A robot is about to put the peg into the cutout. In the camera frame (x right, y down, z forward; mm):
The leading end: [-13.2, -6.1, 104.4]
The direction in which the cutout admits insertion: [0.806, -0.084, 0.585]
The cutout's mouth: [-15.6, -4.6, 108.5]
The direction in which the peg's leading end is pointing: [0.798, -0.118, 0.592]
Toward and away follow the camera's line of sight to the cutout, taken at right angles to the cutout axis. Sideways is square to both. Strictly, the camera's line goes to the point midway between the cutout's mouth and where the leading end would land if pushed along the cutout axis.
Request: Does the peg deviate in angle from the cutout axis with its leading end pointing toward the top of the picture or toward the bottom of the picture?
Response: Up

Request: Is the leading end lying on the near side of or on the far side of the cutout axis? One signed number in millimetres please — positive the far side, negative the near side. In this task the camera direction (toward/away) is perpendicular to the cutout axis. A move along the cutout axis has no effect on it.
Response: -4.7

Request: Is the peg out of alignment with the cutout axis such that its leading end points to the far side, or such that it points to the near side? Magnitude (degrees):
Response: Far side, 1 degree

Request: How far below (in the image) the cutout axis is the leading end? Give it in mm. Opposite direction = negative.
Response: -1.6
